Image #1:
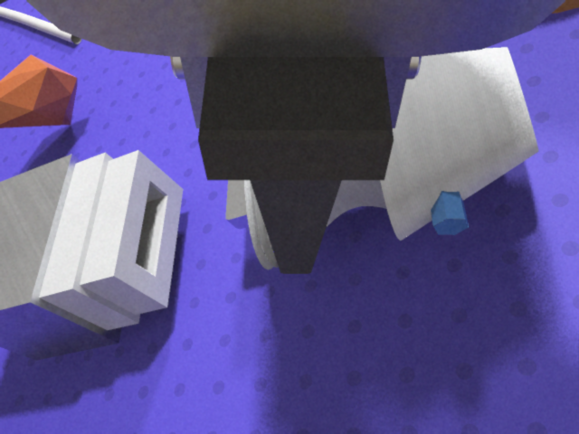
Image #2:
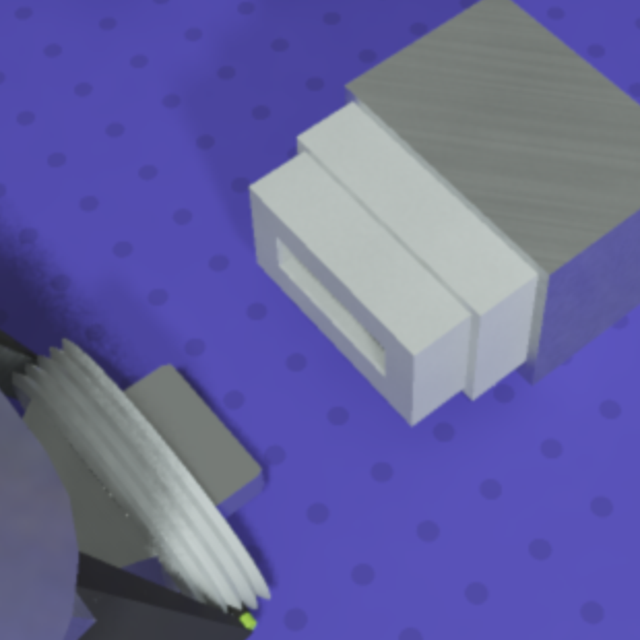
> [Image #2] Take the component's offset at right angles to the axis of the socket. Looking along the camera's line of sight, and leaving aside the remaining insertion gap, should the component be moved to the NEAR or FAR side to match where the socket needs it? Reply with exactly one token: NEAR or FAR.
FAR
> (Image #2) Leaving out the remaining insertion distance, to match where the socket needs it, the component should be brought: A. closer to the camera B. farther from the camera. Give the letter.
B
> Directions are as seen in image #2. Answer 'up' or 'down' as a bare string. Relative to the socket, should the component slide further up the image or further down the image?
up
